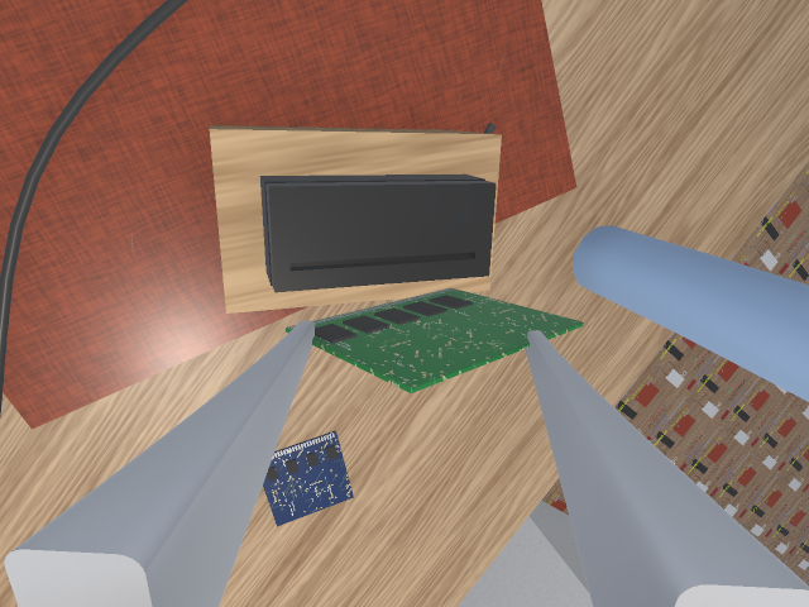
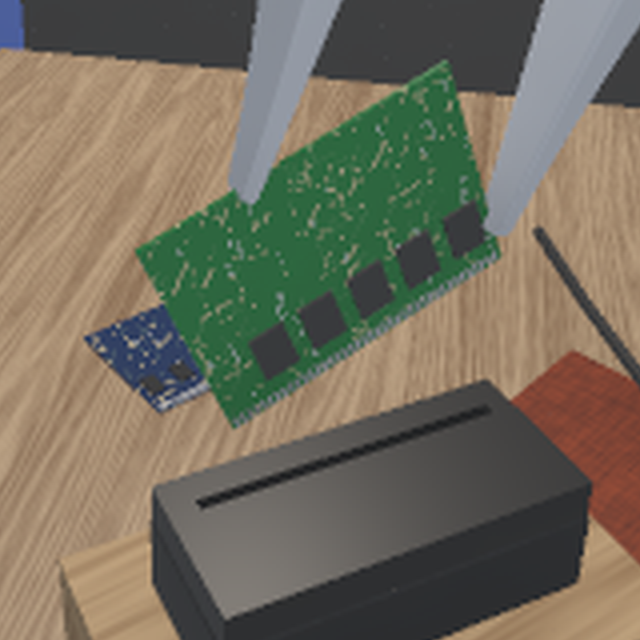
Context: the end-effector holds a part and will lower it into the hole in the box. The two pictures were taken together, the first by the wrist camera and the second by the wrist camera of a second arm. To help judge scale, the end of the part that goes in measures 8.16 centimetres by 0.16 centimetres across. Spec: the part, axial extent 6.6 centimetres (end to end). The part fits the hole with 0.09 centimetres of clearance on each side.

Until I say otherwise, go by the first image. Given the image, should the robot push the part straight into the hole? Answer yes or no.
No. Tilt the part's rear end 22 deg to the left and 3 deg toward the bottom of the picture, pivoting on its leading end. Move the part 11 mm to the right and 12 mm toward the top of the picture. Then slide it straight in.
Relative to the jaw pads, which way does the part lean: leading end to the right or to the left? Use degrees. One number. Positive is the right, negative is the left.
-43
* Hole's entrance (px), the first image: [388, 261]
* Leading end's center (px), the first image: [378, 307]
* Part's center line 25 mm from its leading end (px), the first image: [420, 321]
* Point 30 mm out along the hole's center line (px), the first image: [410, 280]
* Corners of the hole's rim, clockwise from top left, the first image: [290, 263], [475, 252], [474, 259], [291, 271]
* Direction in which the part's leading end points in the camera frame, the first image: [-0.66, -0.20, 0.72]
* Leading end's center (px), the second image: [369, 341]
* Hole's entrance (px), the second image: [351, 454]
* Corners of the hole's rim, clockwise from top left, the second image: [196, 500], [485, 404], [492, 412], [202, 509]
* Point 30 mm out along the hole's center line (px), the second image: [356, 358]
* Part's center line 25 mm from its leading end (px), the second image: [343, 276]
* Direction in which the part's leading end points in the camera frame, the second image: [0.33, 0.73, 0.60]
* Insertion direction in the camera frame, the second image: [0.01, 0.89, 0.45]
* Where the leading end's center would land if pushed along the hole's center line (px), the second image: [364, 412]
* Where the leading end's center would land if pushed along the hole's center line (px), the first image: [363, 289]
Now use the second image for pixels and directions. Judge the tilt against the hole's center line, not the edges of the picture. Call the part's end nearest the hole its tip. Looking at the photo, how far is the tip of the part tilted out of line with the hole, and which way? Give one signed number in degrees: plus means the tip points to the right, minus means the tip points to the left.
17°
